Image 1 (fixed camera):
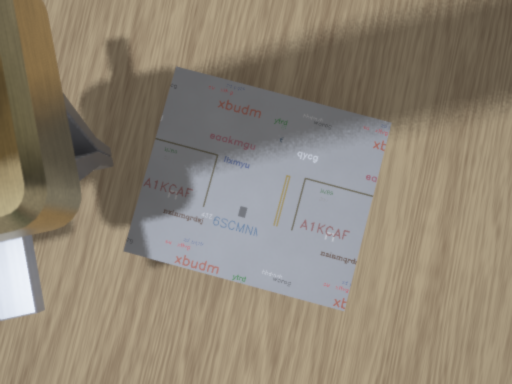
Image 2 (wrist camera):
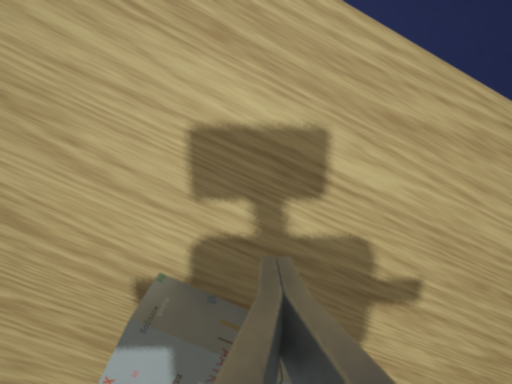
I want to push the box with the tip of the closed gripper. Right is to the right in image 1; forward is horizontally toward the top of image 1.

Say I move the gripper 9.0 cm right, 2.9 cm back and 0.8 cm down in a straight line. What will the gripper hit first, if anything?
The box
